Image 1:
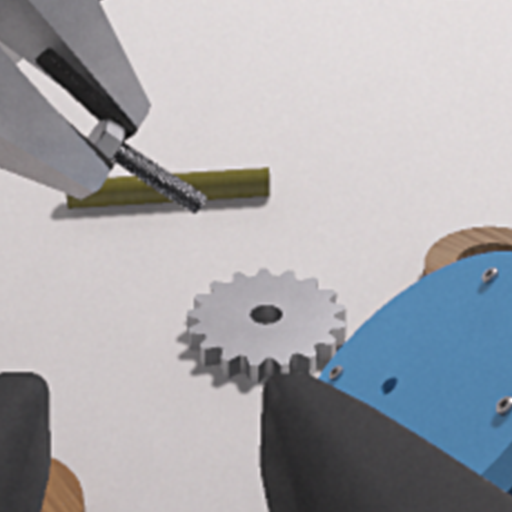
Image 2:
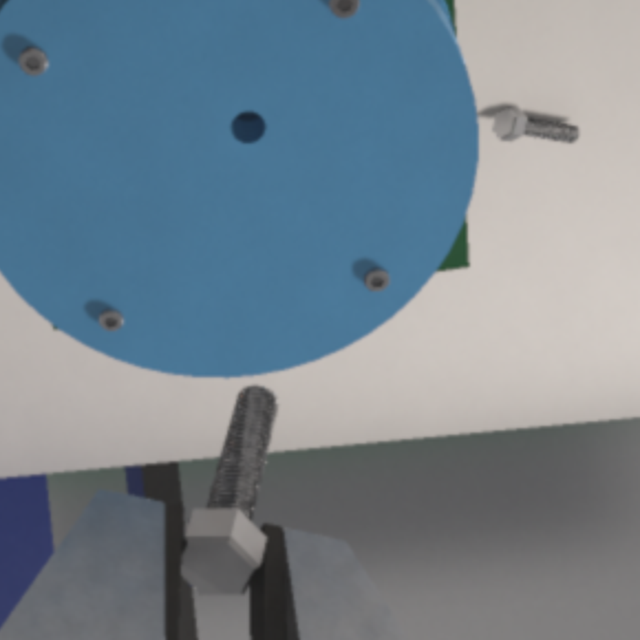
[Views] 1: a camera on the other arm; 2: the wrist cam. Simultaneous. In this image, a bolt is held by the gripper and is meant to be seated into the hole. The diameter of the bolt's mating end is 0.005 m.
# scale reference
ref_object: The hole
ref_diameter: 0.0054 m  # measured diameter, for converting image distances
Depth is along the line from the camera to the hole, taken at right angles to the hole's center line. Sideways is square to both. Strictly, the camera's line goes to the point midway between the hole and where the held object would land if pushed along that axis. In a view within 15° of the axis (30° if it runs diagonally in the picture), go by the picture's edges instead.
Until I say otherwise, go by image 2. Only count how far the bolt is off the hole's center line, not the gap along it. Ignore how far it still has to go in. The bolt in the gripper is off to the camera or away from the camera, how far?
Away from the camera, 1 mm.

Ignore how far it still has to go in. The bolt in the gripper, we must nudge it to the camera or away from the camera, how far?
To the camera, 1 mm.

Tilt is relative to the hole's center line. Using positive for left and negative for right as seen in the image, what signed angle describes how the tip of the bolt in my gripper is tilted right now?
-9.6°

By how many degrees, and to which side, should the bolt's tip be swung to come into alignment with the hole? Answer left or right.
9.6 degrees, left

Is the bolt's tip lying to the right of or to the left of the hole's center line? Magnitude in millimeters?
1 mm right

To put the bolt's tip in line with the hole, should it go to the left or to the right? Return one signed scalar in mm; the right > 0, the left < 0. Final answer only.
-1

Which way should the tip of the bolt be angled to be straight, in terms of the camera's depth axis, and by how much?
Toward the camera, 3.6°

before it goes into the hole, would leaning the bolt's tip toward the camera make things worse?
no
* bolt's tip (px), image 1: (198, 205)
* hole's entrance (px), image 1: (388, 385)
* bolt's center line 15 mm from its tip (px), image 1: (143, 168)
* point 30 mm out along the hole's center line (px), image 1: (304, 307)
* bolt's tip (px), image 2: (257, 401)
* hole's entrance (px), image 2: (248, 127)
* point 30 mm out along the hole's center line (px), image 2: (250, 233)
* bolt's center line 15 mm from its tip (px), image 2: (236, 485)
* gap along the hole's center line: 65 mm
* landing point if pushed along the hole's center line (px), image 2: (251, 131)
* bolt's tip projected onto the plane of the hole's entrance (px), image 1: (391, 383)
